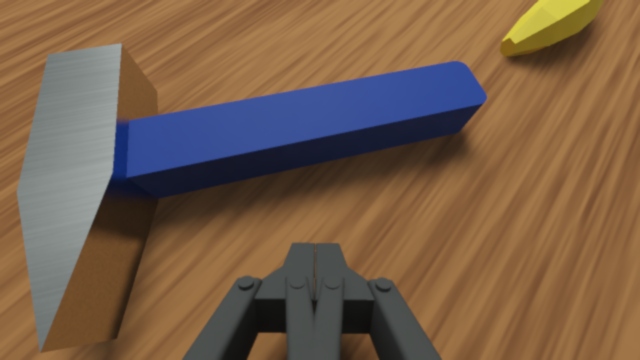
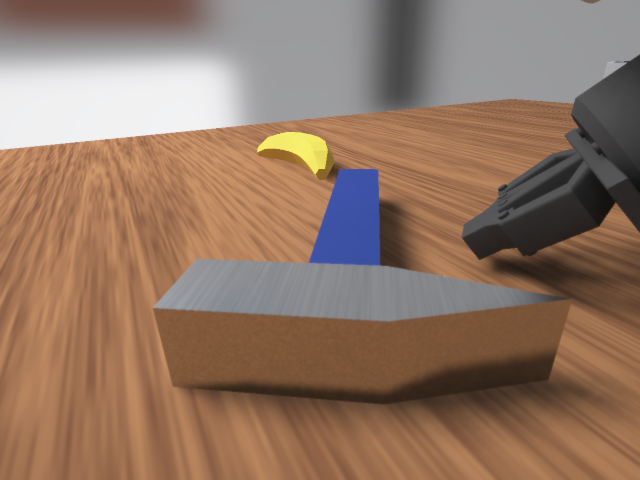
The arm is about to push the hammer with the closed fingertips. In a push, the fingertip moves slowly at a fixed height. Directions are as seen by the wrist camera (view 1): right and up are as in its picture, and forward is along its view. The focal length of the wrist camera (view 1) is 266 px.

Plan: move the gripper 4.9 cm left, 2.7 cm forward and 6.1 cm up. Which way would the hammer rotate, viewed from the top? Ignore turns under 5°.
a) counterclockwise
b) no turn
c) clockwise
a
